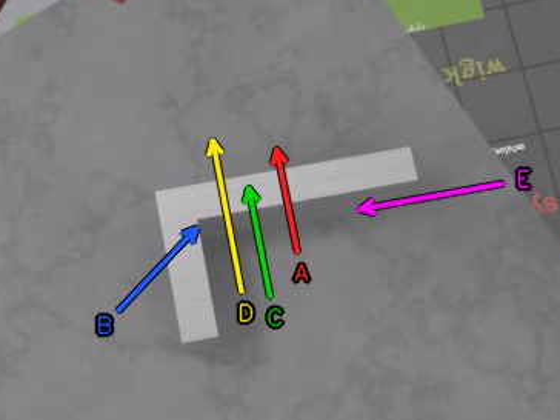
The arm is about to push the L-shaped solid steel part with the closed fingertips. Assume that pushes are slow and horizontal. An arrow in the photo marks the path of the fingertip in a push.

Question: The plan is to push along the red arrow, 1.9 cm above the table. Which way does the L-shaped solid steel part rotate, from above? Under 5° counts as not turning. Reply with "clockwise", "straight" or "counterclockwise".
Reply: counterclockwise
